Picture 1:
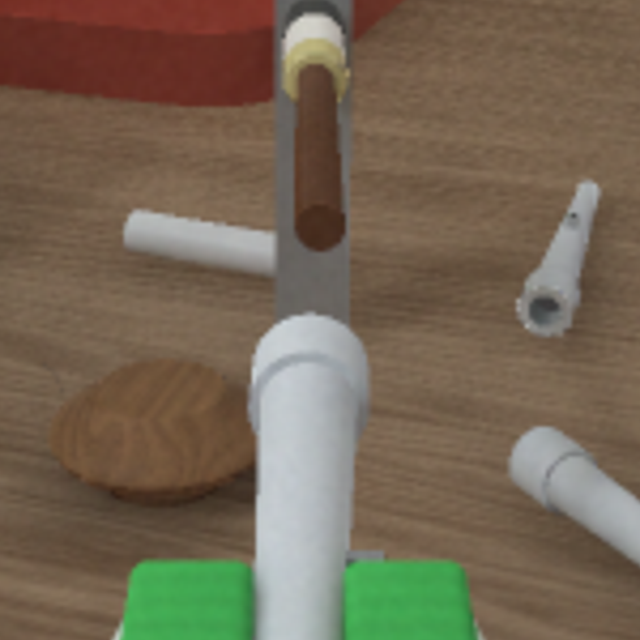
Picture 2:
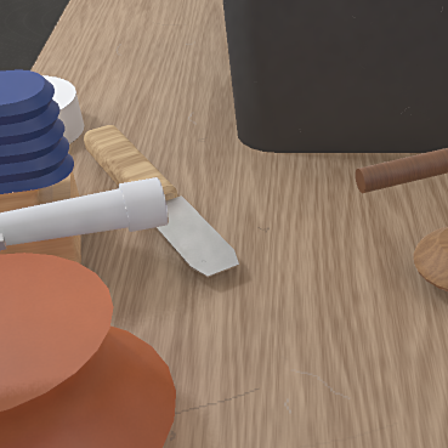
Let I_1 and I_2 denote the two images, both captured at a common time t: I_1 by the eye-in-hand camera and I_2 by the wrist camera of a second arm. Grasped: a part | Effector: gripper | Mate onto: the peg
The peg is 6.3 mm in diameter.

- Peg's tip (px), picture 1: (320, 228)
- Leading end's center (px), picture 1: (310, 366)
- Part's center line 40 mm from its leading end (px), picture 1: (300, 604)
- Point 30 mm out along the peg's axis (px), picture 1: (323, 335)
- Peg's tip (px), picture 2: (360, 181)
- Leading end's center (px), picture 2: (163, 201)
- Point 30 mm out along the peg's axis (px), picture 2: (245, 207)
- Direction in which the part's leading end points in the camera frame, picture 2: [0.93, -0.22, 0.30]
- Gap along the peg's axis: 48.5 mm
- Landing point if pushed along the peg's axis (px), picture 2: (357, 157)
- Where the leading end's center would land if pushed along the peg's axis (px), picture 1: (307, 184)
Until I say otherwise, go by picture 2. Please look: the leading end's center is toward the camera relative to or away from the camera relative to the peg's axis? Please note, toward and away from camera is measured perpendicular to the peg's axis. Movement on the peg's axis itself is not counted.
Toward
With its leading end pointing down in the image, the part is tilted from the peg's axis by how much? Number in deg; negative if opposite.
3
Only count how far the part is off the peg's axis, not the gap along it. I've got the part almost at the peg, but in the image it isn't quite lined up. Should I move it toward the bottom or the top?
bottom
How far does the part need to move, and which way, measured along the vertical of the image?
5.7 mm toward the bottom
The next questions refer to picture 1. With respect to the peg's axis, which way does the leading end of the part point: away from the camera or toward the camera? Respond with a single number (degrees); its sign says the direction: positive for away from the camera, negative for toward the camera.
2
